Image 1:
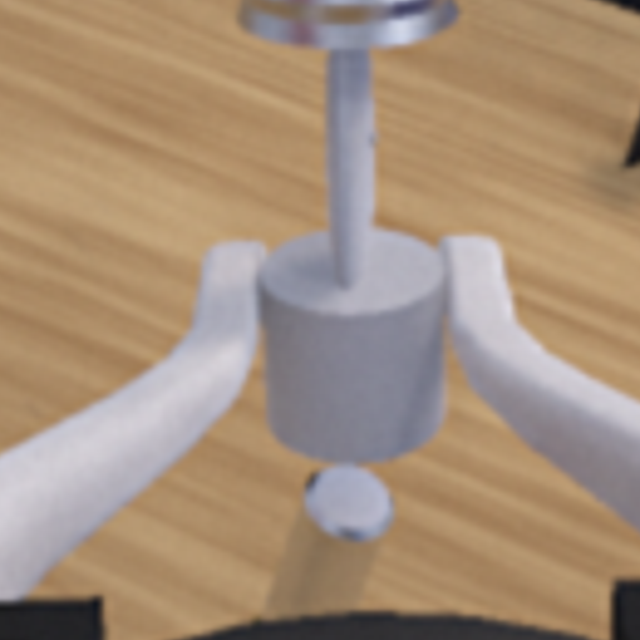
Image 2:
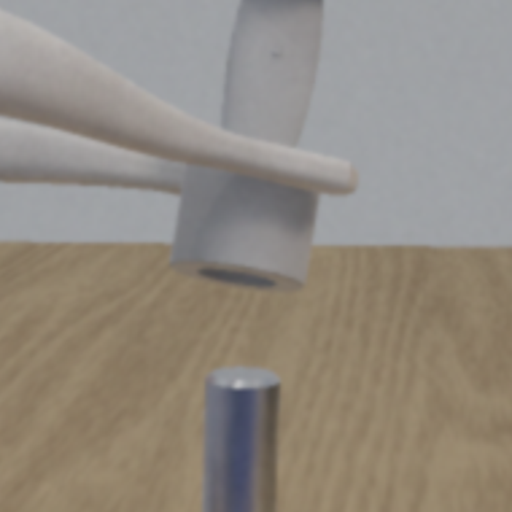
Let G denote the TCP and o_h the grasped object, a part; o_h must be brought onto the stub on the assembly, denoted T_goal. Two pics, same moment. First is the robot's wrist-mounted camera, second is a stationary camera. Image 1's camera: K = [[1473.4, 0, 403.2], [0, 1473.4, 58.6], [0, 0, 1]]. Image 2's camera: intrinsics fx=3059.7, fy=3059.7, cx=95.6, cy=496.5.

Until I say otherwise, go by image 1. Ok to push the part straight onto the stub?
No. Swing the part's tail end 18° right and 10° towards the camera, pivoting on its leading end. Shift the part 2.6 mm right and 0.9 mm away from the camera. Then push it straight on.
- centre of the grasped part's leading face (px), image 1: x=355, y=414
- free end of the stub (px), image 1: x=351, y=496
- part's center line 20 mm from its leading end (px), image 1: x=351, y=237
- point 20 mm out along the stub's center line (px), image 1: x=400, y=366
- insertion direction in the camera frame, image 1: [-0.26, 0.81, 0.53]
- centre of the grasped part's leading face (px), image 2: x=236, y=277
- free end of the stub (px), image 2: x=242, y=373
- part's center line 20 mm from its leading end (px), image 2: x=261, y=131
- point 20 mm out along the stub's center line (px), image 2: x=246, y=225
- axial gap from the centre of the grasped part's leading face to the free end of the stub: 12.5 mm
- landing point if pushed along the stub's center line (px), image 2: x=234, y=369
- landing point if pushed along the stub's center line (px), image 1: x=326, y=493
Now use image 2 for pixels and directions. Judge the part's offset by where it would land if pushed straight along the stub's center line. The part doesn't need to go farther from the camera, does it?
No, it doesn't.
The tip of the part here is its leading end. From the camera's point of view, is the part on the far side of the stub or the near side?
The far side
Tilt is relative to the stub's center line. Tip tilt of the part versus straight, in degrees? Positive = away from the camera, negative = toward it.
-19°
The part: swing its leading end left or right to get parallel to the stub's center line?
right
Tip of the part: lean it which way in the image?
Right
